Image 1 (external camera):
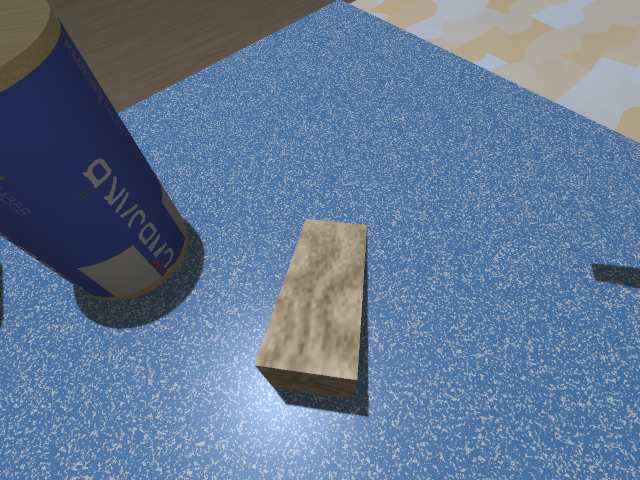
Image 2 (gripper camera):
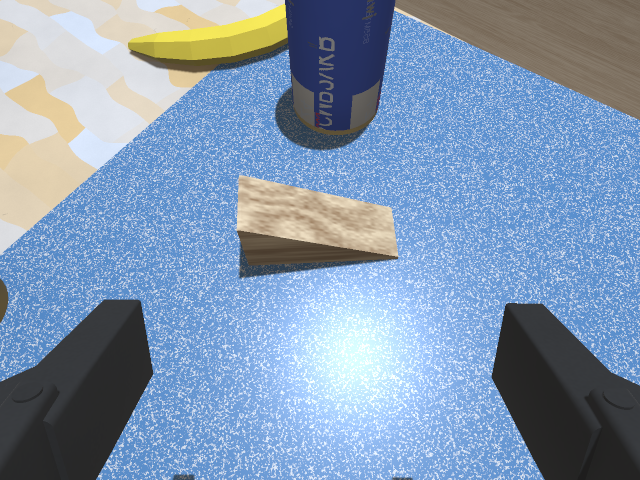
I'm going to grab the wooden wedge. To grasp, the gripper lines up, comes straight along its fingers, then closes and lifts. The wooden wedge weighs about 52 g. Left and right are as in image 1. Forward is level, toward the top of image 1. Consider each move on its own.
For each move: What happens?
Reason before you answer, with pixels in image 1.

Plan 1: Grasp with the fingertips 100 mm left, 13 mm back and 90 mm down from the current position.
Open fingertips: (302, 479) and (351, 221)
Their height above the table: 55 mm
Way in: clear.
The fingers overlap it by 1 mm from their tips.
They meet a corner or a slope.
That's too steep for friction to hold.
Answer: It slips out as the fingers close.

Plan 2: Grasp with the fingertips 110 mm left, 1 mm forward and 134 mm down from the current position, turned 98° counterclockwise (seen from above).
Open fingertips: (217, 323) and (406, 333)
Their height above the table: 11 mm
Way in: clear.
The fingers overlap it by 30 mm from their tips.
Width at the pads: 36 mm
Once gripped, the pads press on it head-on.
Weight: about 52 g
Center of mass: (321, 312)
The pads can hold that.
Answer: It's held firmly, and lifts cleanly.

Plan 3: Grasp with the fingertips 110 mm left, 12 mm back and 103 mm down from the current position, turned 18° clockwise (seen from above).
Open fingertips: (233, 455) and (358, 247)
Their height above the table: 41 mm
Way in: clear.
The fingers overlap it by 22 mm from their tips.
They meet a corner or a slope.
That's too steep for friction to hold.
Answer: It slips out of the fingers as they lift.

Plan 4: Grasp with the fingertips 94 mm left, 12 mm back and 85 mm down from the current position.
Open fingertips: (324, 478) and (368, 212)
Their height above the table: 60 mm
Way in: clear.
Between the pads: nothing. They close 7 mm short of it.
Answer: The fingers miss it, and close on air.

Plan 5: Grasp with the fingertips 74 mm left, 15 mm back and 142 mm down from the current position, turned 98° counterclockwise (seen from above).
Open fingertips: (293, 361) and (488, 373)
Their height above the table: 3 mm
Way in: a finger hits the wooden wedge at (289, 265).
Answer: A finger hits the wooden wedge on the way in.
